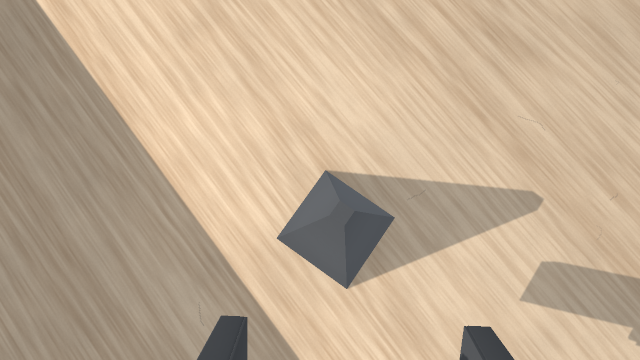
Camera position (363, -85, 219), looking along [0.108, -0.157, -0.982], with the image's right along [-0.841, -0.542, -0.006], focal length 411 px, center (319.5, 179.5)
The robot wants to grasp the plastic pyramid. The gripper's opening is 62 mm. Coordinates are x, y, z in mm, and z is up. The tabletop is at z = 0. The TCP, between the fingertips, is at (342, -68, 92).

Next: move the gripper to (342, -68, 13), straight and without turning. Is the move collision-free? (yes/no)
yes

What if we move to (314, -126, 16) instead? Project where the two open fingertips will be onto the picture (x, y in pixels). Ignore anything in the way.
(389, 240) and (516, 245)

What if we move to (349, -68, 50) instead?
(252, 312) and (410, 319)
